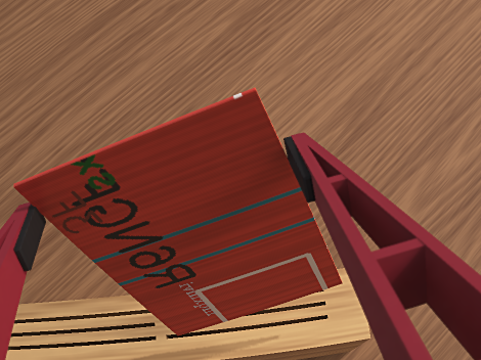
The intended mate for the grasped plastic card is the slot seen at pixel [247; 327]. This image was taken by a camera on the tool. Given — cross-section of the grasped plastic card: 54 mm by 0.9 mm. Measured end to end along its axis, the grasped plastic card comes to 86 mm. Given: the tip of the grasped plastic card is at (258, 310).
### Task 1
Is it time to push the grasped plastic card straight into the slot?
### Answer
Not yet. Tilt the grasped plastic card's top 17.2 degrees right and 13.7 degrees down in the image, pivoting on its tip. Turn it 6.1 degrees clockwise, as seen from its top. Move the grasped plastic card 4 mm left and 3 mm down in the image. Then guide it straight in.
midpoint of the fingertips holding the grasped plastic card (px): (160, 181)
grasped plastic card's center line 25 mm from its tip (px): (231, 275)
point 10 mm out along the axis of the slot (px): (246, 323)
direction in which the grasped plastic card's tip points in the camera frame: [0.38, 0.59, 0.71]
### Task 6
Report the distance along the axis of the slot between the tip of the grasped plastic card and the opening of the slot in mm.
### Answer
Hard to tell from nearly end-on: probably 4 to 25 mm. A look from the side would settle it.
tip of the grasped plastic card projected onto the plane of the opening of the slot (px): (257, 318)
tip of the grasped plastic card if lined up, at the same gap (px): (246, 320)
